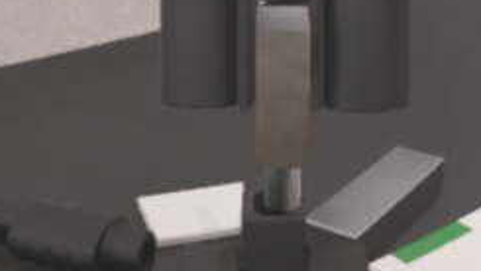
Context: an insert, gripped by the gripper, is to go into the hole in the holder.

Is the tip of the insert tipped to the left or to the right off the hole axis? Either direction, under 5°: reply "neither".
neither
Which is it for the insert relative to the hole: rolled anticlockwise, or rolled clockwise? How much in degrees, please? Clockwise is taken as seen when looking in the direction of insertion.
0°
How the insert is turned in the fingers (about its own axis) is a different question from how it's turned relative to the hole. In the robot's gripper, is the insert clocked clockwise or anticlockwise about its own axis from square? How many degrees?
9° anticlockwise
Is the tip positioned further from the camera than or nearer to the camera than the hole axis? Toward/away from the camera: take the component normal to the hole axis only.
Nearer
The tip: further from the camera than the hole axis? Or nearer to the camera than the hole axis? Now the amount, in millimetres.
2.7 mm nearer
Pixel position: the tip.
[281, 199]
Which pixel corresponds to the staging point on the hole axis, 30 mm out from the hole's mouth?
[273, 34]
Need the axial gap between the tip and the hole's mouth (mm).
1.7
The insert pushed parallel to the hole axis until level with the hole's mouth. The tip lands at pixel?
[281, 208]
